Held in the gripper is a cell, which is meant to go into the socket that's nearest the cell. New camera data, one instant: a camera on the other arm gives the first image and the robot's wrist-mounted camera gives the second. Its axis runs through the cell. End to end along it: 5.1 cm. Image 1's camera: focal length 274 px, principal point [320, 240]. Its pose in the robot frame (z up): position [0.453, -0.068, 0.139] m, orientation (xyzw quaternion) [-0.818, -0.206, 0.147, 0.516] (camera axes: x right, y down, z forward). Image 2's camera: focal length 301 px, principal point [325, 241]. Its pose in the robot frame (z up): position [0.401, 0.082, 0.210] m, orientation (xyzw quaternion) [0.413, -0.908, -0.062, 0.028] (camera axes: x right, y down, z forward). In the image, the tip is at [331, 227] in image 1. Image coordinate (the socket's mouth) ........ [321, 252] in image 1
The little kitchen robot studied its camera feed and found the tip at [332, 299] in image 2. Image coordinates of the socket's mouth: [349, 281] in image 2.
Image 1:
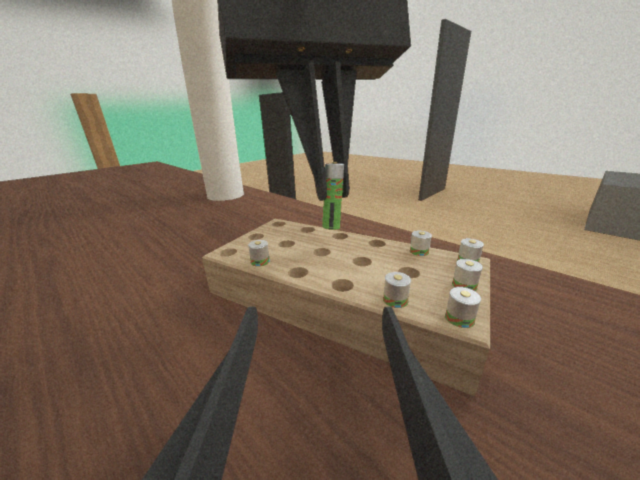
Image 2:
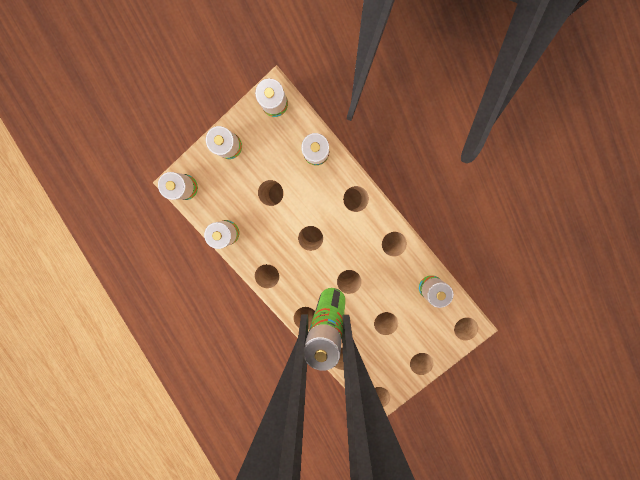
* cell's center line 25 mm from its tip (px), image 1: [332, 196]
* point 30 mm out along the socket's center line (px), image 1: [320, 217]
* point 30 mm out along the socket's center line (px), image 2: [353, 298]
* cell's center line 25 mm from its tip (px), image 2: [327, 322]
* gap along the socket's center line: 17.5 mm
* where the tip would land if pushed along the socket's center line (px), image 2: [331, 290]
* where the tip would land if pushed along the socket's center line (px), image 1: [331, 247]
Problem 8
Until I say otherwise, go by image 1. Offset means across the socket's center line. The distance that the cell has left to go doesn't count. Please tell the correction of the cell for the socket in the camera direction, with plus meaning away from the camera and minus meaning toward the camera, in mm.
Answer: -8.4 mm
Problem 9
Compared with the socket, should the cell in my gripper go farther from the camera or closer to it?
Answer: It should go closer to the camera.
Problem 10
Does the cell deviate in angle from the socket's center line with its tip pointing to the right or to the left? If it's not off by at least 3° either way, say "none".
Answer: left
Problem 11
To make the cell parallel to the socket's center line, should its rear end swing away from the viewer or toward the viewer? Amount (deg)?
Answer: toward, 7°
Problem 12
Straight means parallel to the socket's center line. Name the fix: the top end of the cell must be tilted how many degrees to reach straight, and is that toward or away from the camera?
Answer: 7 degrees toward the camera
